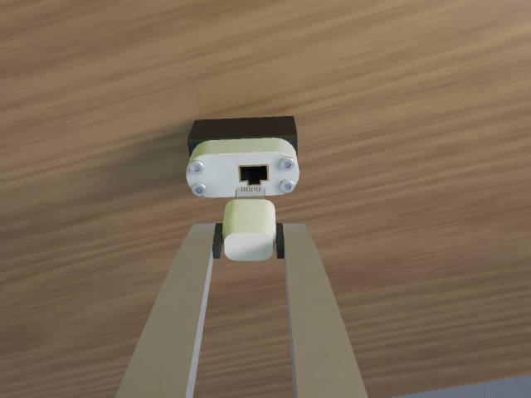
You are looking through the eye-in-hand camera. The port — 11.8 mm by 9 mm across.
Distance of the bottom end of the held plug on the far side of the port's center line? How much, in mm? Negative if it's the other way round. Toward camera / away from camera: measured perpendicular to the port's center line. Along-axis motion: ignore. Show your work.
Leading end at (250, 193), port at (253, 173)
Gap along the axis ≈ 19.1 mm
Pushed straight in, it lands at (251, 172)
Its miss has a component of 0.3 px towards the camera
Scale that way ≈ 2.03 px/mm
Offset = 0.3 / 2.03 = 0.1 mm
=> -0.1

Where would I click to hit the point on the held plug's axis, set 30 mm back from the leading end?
(249, 236)

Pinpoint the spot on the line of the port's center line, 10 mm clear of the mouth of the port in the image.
(253, 183)

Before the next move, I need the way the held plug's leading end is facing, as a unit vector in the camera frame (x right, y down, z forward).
[0.00, -0.50, 0.87]
